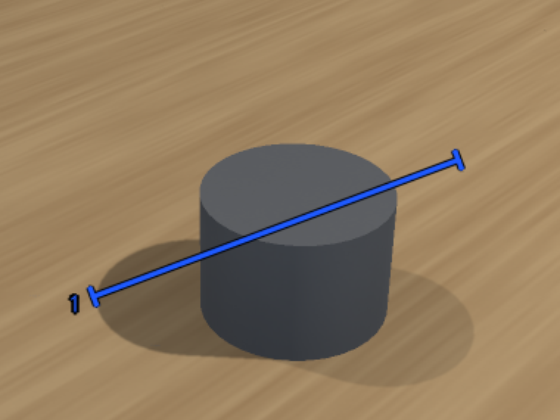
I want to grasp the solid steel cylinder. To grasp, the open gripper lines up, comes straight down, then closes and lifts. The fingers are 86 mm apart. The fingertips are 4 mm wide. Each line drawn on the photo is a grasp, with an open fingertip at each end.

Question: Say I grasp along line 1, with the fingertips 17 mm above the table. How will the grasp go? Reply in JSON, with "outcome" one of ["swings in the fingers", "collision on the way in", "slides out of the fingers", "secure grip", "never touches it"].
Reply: {"outcome": "secure grip"}
